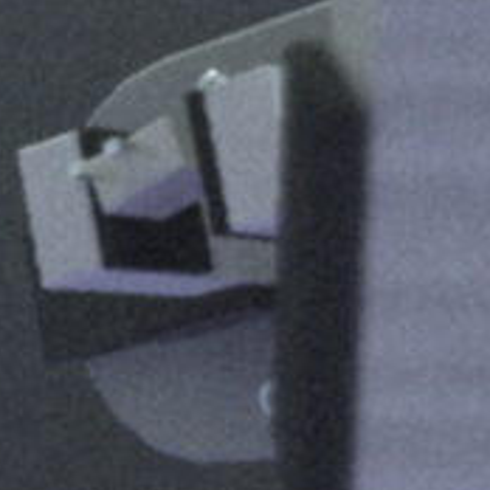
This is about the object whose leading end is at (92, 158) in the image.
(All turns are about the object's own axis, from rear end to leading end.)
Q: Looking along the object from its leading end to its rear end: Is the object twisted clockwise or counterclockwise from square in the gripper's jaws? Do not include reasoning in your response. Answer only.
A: counterclockwise
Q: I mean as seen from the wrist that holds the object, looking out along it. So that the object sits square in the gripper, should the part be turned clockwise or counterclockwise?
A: counterclockwise
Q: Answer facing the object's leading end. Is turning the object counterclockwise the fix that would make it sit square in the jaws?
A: no
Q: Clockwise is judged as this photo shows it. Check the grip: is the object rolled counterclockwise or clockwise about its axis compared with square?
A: counterclockwise
